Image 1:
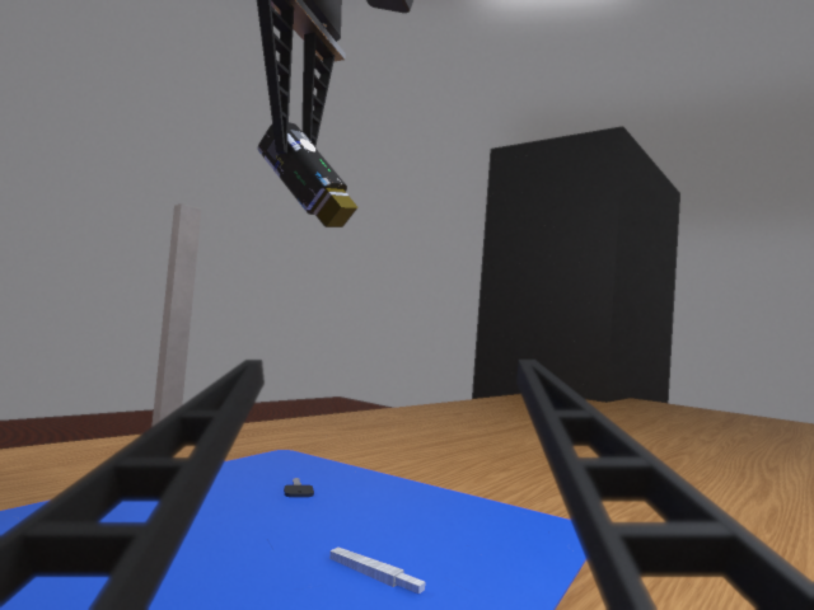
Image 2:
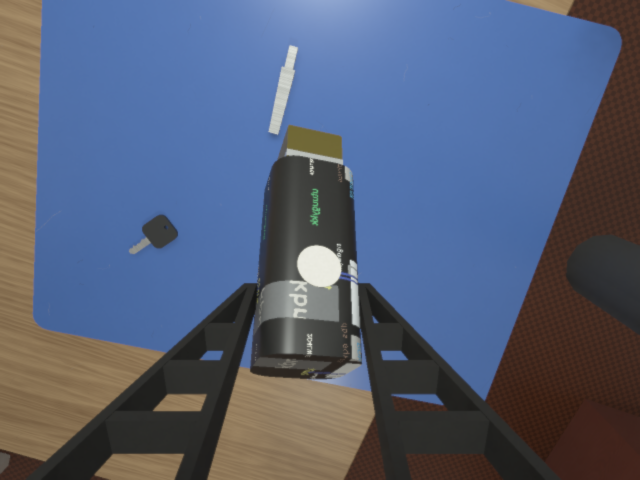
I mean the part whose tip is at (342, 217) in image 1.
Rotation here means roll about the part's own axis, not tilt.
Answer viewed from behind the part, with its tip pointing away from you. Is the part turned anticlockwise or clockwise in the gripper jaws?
Clockwise
